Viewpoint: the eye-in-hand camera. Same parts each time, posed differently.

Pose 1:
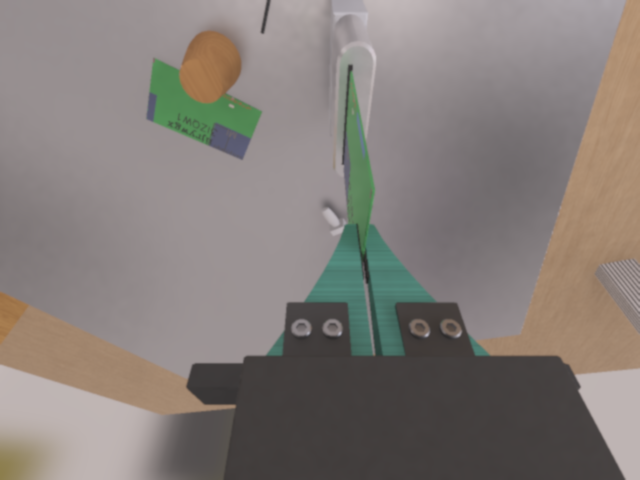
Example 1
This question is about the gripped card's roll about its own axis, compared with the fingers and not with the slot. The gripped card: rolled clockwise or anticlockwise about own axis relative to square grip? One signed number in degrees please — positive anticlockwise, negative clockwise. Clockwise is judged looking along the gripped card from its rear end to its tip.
0

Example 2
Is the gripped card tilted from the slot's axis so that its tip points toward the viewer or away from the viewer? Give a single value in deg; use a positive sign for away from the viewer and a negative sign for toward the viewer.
0

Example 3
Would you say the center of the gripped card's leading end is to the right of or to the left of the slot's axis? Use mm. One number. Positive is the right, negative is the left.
0.0

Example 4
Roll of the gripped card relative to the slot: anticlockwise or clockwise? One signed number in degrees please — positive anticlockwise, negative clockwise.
0

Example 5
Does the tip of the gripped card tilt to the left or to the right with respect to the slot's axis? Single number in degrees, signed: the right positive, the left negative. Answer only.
0

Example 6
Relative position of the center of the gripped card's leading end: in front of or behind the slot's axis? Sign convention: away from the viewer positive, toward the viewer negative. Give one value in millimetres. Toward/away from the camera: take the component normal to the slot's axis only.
0.0

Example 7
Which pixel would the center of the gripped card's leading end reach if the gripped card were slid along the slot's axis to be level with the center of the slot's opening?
(346, 121)

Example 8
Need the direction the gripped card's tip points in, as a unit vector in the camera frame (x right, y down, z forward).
[0.00, -0.74, 0.67]

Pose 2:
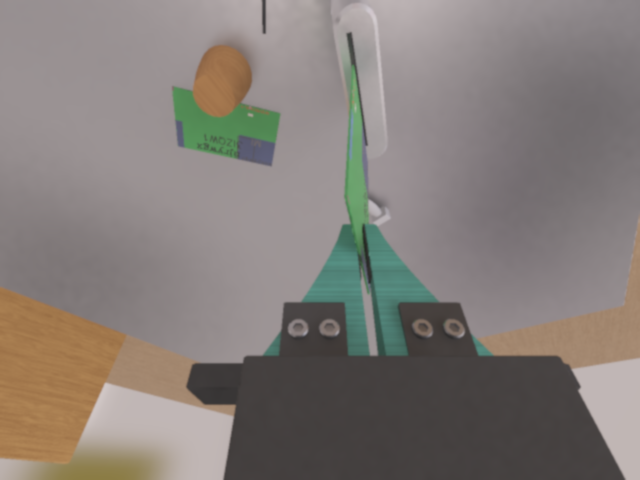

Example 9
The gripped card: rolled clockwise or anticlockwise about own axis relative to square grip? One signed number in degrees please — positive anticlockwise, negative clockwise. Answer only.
14

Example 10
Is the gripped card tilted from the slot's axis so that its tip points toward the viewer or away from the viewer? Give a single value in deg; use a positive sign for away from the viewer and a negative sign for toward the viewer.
-2

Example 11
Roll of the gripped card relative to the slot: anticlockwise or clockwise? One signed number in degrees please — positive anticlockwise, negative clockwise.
0

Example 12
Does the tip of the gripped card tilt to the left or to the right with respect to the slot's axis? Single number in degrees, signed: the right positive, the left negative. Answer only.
6

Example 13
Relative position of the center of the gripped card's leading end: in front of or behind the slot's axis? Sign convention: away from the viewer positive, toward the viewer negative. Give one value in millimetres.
10.8

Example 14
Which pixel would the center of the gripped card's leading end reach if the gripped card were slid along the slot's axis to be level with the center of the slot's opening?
(360, 117)

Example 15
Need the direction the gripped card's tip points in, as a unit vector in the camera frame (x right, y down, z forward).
[0.09, -0.78, 0.62]

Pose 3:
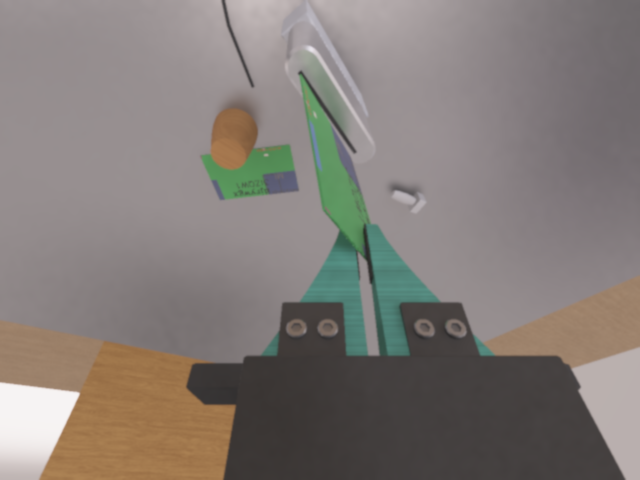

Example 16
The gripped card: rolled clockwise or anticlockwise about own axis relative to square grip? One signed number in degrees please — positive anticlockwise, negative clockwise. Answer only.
30

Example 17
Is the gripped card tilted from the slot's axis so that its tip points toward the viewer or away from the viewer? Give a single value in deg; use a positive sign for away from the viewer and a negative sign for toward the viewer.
-5

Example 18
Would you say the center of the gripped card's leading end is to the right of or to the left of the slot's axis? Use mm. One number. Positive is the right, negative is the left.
-1.4

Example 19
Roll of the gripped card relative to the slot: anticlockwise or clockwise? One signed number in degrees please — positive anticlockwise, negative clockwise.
-5

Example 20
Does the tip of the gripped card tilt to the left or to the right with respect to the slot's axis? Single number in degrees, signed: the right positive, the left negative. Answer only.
-3

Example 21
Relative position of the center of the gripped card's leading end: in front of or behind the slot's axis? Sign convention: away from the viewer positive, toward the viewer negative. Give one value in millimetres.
-3.2

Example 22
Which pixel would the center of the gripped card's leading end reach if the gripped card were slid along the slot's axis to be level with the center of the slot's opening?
(326, 111)

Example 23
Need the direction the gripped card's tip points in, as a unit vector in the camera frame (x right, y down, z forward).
[-0.12, -0.77, 0.62]

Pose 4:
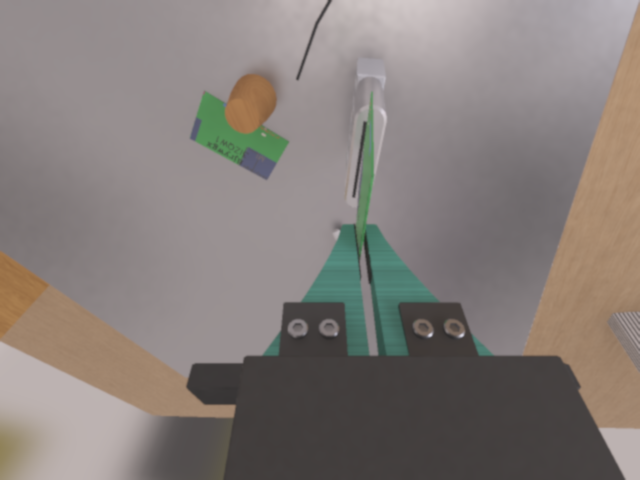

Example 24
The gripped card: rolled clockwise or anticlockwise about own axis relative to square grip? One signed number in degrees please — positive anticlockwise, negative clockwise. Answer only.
-2

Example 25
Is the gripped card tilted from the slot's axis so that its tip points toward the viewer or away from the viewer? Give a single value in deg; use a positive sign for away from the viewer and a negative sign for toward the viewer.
5

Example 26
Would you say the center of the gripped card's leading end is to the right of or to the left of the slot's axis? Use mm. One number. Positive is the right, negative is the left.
3.4

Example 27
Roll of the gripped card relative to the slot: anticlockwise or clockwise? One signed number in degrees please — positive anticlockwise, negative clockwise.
1

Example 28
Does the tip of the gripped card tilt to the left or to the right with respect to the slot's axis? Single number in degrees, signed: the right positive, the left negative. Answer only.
1

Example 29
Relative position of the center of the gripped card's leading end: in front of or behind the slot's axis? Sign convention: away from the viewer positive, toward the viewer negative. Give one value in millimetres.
-23.2

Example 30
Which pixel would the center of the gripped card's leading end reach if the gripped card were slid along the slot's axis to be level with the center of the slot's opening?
(364, 128)

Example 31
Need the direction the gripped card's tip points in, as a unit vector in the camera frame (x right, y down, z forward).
[0.13, -0.64, 0.76]

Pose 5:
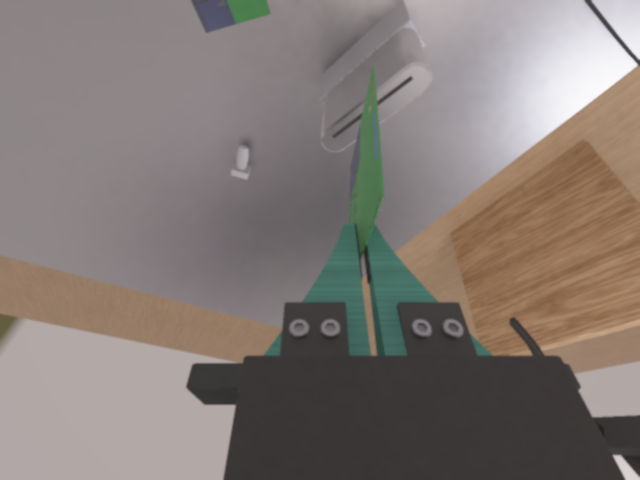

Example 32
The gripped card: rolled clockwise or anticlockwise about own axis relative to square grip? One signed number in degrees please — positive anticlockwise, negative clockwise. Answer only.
-6

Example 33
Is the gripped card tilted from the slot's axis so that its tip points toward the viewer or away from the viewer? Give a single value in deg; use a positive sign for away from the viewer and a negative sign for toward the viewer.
1

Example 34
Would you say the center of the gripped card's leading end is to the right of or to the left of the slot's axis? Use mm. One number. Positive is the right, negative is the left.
-4.6

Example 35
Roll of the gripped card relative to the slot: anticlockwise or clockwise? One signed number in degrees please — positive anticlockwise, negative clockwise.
41

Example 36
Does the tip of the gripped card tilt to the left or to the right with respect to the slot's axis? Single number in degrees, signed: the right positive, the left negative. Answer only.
1

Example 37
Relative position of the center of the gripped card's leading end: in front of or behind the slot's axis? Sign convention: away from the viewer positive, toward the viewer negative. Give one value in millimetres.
-7.2

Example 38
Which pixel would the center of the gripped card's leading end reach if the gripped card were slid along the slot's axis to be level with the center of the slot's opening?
(360, 98)

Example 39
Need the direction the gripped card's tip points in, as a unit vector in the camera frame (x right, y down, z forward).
[0.09, -0.77, 0.63]

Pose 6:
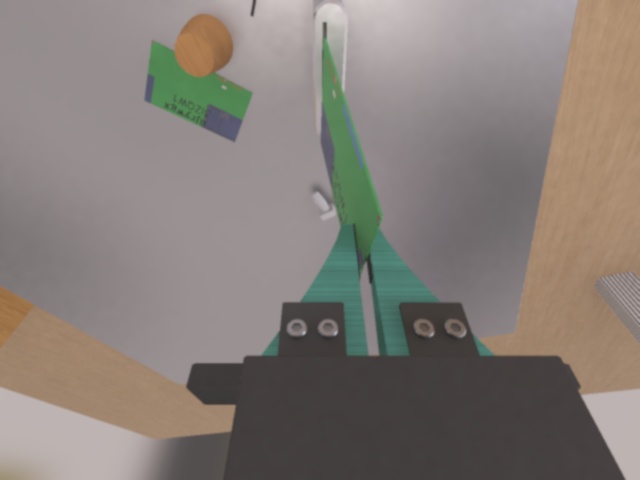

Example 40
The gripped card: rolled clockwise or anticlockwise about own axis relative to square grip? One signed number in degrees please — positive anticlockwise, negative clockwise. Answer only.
-1

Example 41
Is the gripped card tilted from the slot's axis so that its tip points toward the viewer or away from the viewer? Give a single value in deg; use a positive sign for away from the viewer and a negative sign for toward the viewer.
-18

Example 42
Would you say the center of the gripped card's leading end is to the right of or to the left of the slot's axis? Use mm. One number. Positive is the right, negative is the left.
-1.0

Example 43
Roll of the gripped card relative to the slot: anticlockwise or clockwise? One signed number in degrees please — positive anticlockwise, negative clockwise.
0

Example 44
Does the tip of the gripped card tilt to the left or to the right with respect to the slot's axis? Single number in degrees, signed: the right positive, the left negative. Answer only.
-9

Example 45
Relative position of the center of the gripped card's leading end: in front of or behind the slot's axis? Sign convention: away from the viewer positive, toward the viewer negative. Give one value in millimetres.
-4.3

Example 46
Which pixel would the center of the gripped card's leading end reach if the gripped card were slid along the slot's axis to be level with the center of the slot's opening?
(322, 71)

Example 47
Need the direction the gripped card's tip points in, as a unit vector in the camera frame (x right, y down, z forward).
[-0.17, -0.87, 0.47]

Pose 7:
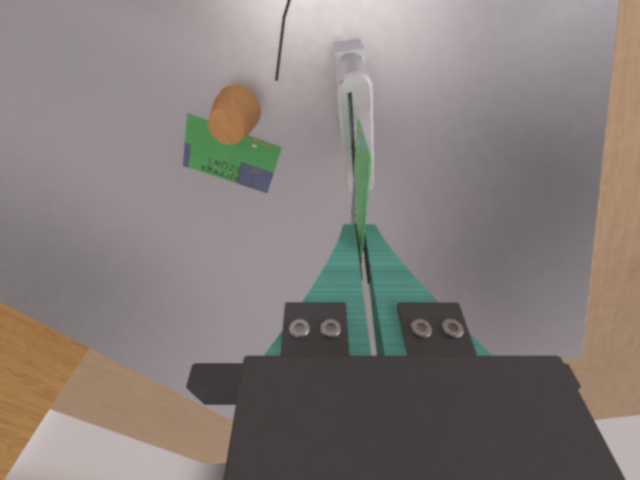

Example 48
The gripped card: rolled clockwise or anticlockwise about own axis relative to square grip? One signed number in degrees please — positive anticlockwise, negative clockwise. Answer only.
-1

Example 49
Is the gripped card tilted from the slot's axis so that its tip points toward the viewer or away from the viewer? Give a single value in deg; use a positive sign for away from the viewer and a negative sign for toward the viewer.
13

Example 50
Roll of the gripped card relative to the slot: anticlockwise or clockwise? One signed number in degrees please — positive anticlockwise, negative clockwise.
-8

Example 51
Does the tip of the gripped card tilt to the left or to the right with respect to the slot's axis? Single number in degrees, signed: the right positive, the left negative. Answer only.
0

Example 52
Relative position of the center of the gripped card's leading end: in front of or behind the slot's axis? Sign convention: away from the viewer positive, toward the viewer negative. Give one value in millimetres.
9.5

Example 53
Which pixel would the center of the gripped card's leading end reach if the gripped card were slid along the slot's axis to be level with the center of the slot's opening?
(353, 157)

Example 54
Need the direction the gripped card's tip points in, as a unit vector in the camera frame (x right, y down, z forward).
[0.07, -0.49, 0.87]

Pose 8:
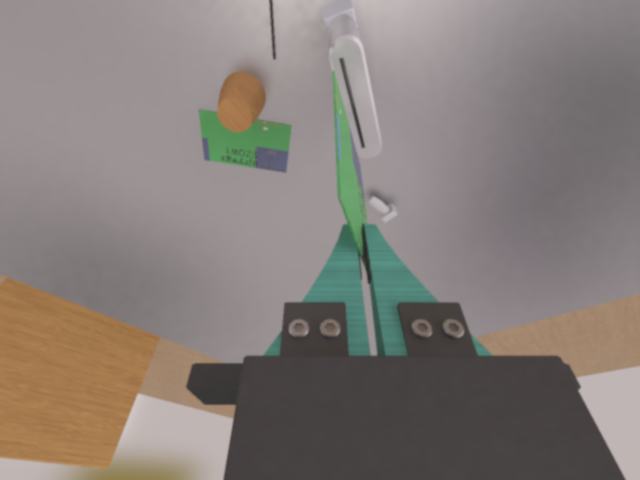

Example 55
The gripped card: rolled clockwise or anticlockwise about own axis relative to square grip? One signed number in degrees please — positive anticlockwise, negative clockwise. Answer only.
18

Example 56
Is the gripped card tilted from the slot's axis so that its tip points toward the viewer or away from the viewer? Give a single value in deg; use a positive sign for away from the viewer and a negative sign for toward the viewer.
-3

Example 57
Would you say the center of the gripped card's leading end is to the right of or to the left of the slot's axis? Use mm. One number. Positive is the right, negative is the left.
-4.3

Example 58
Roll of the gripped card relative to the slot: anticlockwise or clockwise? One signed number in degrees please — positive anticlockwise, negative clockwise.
0

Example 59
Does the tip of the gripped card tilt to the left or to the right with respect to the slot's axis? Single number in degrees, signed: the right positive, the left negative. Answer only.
1

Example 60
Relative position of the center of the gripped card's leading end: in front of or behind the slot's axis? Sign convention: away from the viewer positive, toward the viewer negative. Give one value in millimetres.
-5.0

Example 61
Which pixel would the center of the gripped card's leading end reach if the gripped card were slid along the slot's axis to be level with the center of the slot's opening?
(345, 100)

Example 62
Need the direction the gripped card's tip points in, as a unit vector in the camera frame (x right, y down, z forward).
[0.01, -0.76, 0.65]
